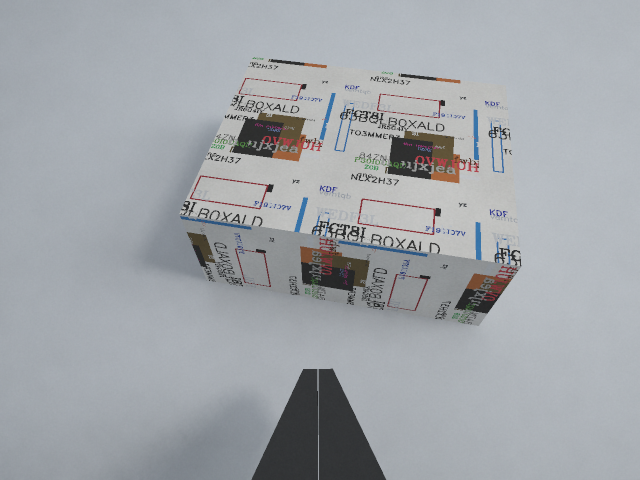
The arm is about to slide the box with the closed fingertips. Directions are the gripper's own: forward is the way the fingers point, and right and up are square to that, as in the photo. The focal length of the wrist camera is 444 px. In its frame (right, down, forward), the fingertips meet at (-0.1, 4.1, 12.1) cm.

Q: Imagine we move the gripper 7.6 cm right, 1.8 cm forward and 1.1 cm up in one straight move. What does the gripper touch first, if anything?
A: Nothing

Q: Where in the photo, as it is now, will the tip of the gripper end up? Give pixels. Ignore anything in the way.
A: (564, 323)
